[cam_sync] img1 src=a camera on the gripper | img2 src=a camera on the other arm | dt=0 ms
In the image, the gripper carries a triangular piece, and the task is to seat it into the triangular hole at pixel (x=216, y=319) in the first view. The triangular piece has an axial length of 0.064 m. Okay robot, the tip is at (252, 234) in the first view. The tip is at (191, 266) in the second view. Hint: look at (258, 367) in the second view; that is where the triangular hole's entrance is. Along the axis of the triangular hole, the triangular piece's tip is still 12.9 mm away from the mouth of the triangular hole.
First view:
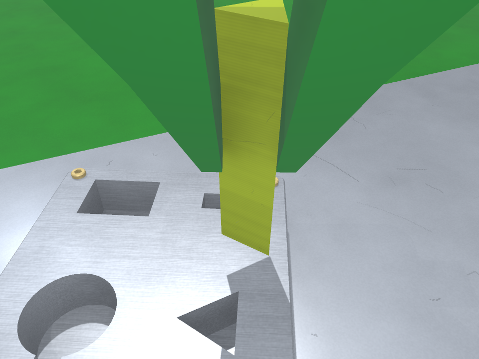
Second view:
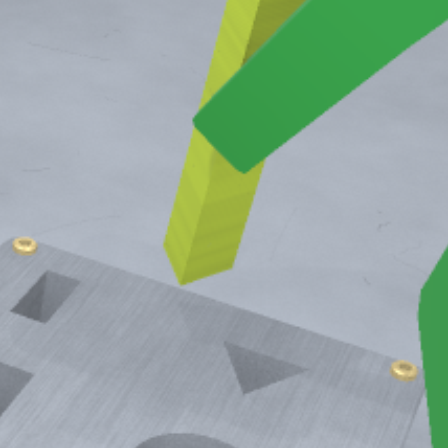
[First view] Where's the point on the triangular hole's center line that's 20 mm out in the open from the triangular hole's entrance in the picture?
(213, 274)

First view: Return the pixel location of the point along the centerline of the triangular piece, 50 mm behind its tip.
(258, 78)

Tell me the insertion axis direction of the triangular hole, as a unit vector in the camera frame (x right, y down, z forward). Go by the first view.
[-0.01, 0.78, 0.63]

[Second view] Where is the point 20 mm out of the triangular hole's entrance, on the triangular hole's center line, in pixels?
(282, 286)

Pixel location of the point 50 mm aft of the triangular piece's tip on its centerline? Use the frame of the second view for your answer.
(256, 38)

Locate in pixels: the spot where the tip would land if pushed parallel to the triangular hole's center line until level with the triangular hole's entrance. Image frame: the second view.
(179, 317)

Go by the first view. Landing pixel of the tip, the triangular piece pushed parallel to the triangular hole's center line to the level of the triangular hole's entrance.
(251, 262)

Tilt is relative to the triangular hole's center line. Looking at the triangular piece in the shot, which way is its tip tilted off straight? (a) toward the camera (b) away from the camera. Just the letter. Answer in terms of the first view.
b

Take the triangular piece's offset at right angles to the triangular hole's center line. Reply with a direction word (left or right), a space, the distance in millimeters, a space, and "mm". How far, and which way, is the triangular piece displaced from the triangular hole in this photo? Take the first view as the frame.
right 10.2 mm

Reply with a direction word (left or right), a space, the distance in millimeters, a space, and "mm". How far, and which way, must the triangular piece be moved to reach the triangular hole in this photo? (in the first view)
left 10.2 mm

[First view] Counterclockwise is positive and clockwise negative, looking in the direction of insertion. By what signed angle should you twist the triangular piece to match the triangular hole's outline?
-3°

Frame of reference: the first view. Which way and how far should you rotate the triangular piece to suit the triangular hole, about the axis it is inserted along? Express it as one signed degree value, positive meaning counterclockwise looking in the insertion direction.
-3°

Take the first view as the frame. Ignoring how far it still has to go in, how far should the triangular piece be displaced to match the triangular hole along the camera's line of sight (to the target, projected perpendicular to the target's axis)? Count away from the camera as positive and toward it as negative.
-20.1 mm

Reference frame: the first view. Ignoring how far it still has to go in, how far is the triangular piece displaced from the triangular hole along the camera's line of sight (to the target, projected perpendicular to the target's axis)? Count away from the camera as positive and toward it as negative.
+20.1 mm
